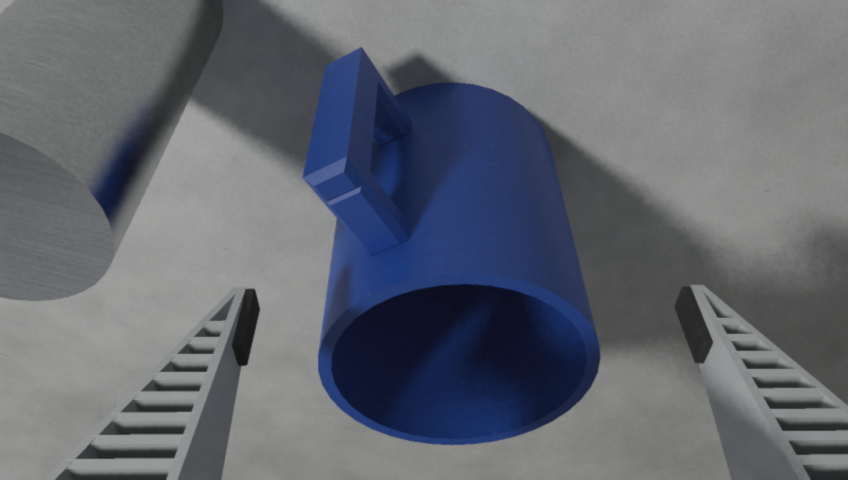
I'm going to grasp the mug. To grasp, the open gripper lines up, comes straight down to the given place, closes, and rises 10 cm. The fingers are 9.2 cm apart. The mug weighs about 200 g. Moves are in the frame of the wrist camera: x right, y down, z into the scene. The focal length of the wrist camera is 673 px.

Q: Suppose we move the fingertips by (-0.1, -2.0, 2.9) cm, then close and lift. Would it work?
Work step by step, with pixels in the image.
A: Open fingertips: (279, 211) and (631, 210)
Their height above the table: 5.8 cm
Way in: clear.
The fingers overlap it by 2.8 cm from their tips.
Width at the pads: 5.1 cm
Once gripped, the pads press on it head-on.
Weight: about 200 g
Center of mass: (442, 232), 2.7 cm horizontally from the middle of where it's gripped
The pads can hold that.
Answer: Yes.

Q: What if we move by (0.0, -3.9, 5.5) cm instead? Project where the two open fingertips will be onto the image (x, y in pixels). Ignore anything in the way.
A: (303, 153) and (608, 151)

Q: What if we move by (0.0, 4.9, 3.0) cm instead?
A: (286, 472) and (634, 470)

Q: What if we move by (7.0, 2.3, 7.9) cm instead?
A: (523, 346) and (795, 345)

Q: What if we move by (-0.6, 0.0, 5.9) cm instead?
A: (284, 281) and (584, 279)

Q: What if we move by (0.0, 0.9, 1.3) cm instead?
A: (272, 329) and (656, 327)

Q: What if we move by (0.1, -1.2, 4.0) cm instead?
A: (297, 240) and (628, 239)

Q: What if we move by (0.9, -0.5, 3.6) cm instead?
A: (322, 268) and (659, 266)

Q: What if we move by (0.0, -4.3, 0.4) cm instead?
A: (262, 104) and (671, 102)
